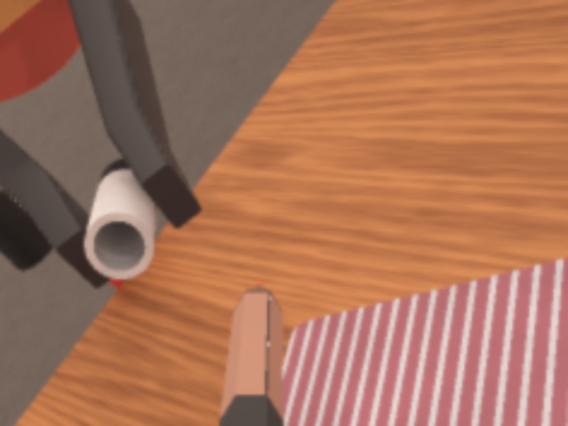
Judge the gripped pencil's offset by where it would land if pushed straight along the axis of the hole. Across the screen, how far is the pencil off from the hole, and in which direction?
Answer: 32.0 mm to the right

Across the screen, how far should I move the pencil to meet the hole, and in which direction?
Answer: 32.0 mm to the left

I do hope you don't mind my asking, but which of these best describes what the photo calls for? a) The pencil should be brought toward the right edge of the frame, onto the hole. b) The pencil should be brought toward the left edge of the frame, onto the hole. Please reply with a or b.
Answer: b

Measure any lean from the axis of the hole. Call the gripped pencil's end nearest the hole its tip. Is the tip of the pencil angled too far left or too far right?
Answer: Too far right

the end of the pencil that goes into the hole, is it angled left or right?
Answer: right

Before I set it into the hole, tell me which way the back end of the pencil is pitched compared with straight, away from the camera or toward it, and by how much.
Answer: Toward the camera by 3°

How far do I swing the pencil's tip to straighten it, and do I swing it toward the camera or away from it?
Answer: 3°, toward the camera
